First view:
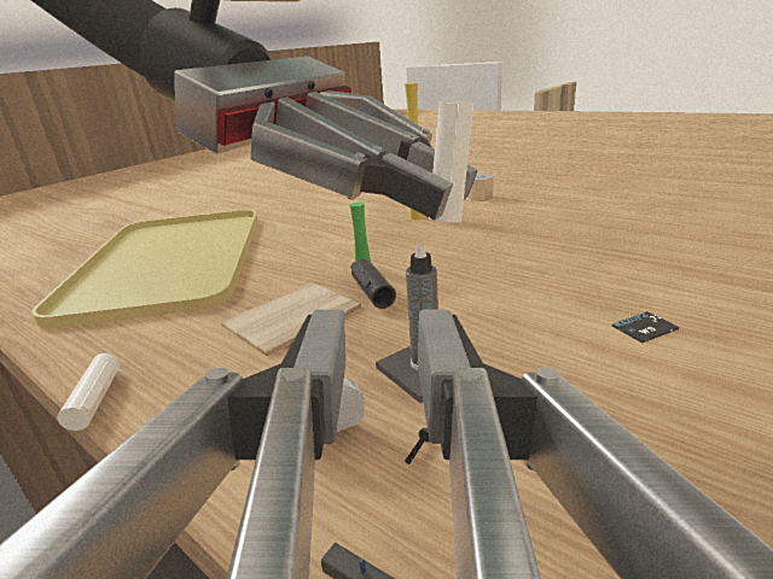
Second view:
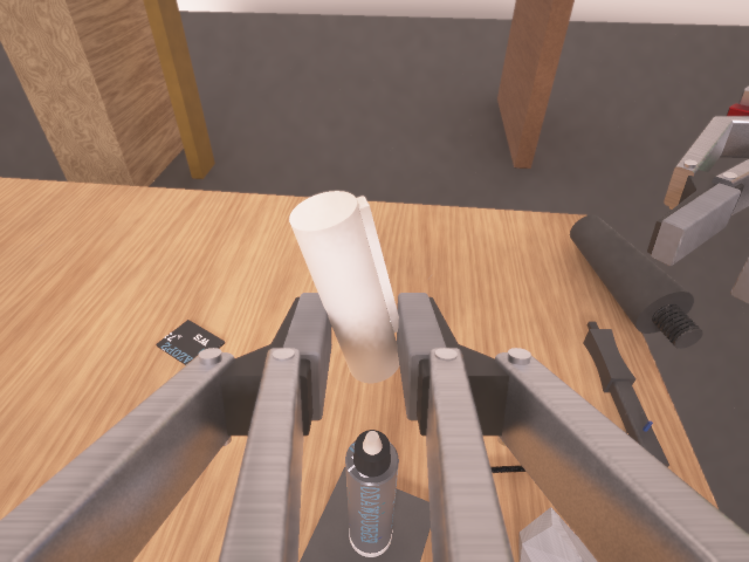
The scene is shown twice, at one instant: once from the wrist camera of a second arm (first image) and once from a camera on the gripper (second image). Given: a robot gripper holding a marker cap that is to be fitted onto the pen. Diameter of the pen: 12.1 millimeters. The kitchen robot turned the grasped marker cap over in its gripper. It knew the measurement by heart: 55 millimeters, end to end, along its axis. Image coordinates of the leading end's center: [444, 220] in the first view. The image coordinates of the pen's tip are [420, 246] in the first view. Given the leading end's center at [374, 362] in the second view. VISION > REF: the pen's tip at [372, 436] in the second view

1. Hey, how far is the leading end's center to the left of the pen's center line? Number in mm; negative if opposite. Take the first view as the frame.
-13.0

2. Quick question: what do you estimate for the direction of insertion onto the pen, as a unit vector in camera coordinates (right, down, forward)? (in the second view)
[0.00, 0.75, 0.67]

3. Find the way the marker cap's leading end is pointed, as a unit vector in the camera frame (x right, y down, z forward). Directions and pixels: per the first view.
[-0.06, 0.95, 0.29]

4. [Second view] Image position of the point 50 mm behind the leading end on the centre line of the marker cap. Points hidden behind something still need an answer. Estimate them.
[328, 226]

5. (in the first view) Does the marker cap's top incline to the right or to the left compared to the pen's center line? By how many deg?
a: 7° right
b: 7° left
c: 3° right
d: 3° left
a

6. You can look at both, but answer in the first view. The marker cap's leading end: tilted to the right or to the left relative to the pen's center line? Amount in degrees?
left, 7°

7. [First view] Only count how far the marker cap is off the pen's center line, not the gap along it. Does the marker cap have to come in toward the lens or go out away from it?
out

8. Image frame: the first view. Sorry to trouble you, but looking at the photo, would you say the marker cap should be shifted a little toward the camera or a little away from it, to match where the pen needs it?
away

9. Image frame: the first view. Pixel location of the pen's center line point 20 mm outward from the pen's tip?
[418, 209]

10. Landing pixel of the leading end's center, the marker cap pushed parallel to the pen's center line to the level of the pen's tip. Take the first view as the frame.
[445, 250]

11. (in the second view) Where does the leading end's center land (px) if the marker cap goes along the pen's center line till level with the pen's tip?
[374, 393]

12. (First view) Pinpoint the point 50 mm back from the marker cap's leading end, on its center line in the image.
[455, 113]

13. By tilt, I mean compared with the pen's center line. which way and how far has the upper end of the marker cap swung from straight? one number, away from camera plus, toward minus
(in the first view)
+11°
